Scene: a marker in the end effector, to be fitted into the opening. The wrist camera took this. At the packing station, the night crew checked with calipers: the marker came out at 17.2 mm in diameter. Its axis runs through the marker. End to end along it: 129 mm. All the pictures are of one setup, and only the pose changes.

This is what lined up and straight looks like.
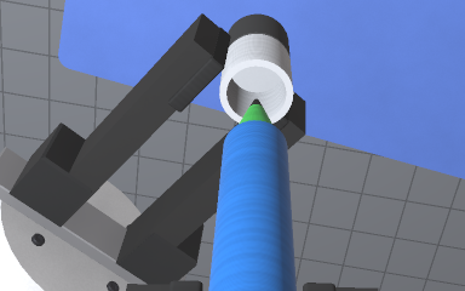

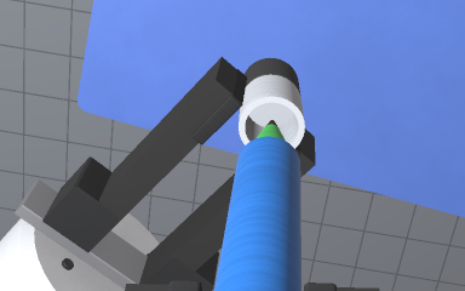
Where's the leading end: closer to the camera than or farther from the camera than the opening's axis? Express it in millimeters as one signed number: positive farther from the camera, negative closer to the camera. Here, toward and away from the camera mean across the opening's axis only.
-11.6
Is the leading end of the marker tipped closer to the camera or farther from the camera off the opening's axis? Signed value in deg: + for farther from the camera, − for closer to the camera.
0
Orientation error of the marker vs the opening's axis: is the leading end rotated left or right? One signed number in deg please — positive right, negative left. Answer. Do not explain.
3
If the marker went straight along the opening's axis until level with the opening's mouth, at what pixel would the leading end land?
(271, 96)
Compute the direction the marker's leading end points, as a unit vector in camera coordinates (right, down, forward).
[0.05, -0.45, 0.89]

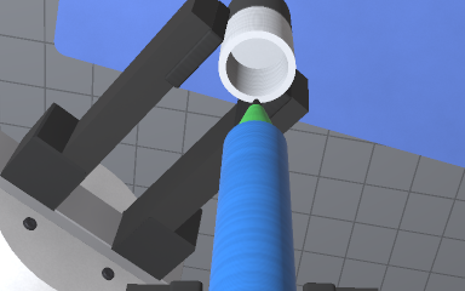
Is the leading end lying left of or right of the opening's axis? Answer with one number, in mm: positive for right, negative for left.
-0.1
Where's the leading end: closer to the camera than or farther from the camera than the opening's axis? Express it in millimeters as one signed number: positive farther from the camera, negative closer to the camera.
10.8
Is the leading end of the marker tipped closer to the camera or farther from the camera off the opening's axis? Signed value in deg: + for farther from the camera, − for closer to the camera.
0
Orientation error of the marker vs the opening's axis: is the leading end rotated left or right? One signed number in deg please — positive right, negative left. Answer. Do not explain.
0
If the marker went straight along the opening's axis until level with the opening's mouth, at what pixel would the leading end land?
(256, 100)
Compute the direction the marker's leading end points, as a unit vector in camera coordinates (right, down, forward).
[0.00, -0.51, 0.86]

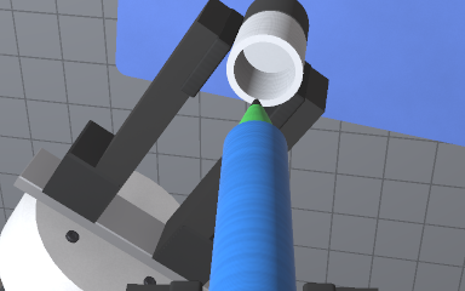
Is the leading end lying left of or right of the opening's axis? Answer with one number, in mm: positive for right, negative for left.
-0.2
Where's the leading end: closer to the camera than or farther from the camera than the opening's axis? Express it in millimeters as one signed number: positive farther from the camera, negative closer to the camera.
9.7
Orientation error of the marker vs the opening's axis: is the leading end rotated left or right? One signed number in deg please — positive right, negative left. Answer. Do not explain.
-6
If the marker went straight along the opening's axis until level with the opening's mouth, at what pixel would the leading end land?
(256, 100)
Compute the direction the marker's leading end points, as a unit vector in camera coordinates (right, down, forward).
[0.00, -0.51, 0.86]

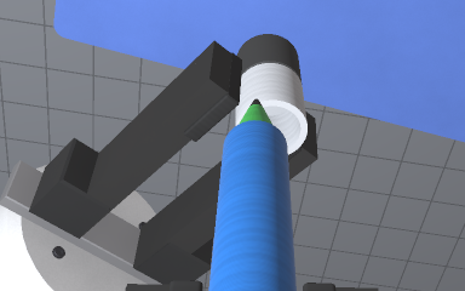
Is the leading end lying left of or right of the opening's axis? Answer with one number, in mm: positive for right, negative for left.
-4.3
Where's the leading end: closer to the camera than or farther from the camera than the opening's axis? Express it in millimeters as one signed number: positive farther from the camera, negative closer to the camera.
-13.0
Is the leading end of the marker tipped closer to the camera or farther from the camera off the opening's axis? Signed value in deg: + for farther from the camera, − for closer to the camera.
8
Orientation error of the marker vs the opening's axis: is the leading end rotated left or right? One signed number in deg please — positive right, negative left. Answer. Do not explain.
1
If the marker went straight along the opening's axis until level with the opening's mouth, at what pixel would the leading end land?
(256, 96)
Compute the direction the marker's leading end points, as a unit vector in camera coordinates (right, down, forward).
[0.00, -0.51, 0.86]
